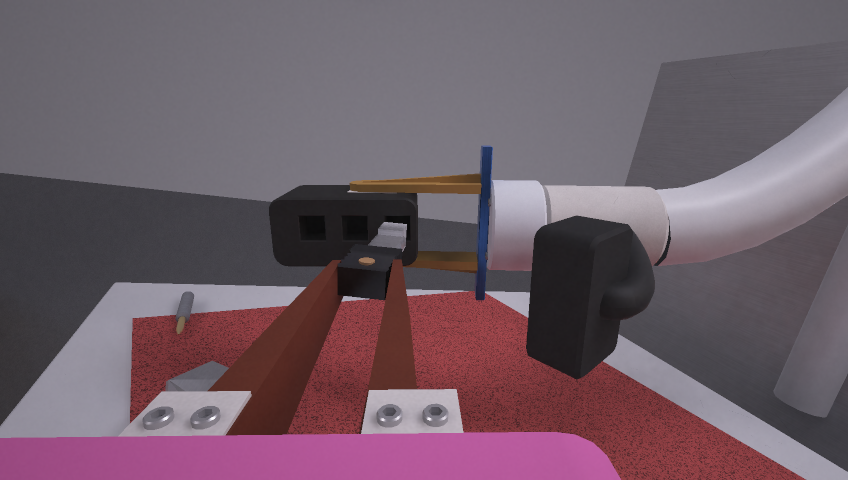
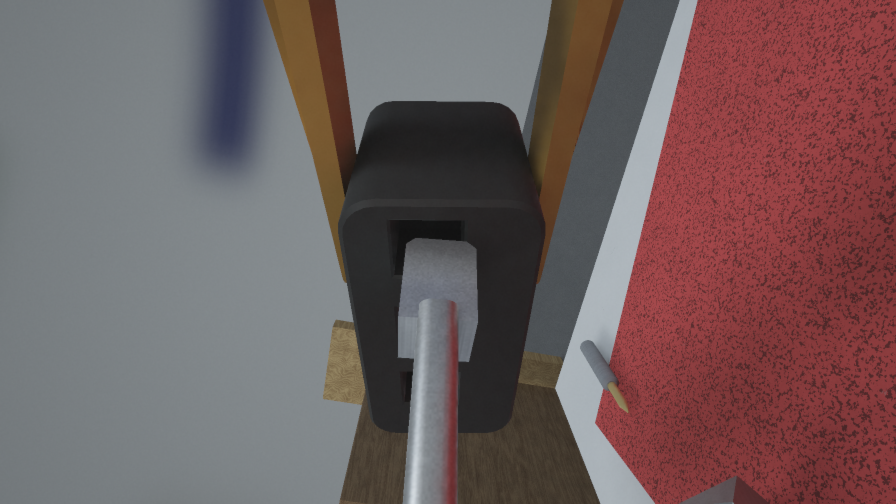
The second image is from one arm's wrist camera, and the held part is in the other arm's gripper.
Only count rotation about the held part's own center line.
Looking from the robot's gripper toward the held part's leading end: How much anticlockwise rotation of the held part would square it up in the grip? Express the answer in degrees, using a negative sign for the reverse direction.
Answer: 4
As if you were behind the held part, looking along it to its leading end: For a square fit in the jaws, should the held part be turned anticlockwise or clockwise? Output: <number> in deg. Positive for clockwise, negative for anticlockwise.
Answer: -4
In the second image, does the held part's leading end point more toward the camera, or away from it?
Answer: away
